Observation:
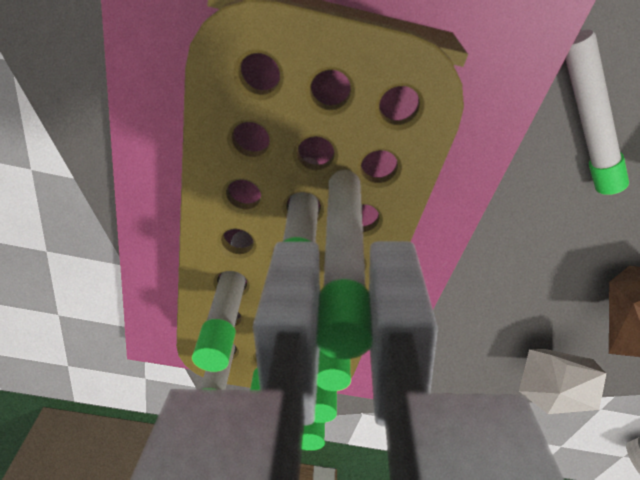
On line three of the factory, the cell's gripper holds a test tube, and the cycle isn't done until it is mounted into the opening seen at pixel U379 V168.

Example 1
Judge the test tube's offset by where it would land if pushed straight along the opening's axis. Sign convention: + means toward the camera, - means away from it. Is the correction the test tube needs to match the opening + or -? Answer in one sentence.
The correction is +.
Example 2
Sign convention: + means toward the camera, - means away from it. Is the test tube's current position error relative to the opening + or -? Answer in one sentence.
The error is -.
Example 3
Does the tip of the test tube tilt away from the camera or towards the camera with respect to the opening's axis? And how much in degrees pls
0.0°
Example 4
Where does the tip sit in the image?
(344, 182)
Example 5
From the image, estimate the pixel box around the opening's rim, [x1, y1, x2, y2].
[360, 152, 398, 184]
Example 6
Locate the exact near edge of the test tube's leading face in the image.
(343, 170)
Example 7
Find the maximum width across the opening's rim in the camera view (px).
38 px
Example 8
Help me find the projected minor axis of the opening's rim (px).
33 px
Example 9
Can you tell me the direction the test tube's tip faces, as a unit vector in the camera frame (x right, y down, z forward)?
[0.04, -0.61, 0.79]
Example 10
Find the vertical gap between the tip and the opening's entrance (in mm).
1.5 mm
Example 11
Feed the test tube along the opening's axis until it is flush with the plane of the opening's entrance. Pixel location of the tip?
(344, 179)
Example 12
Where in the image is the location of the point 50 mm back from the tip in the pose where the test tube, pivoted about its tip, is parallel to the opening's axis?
(344, 326)
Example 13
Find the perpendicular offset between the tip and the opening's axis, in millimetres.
9.5 mm
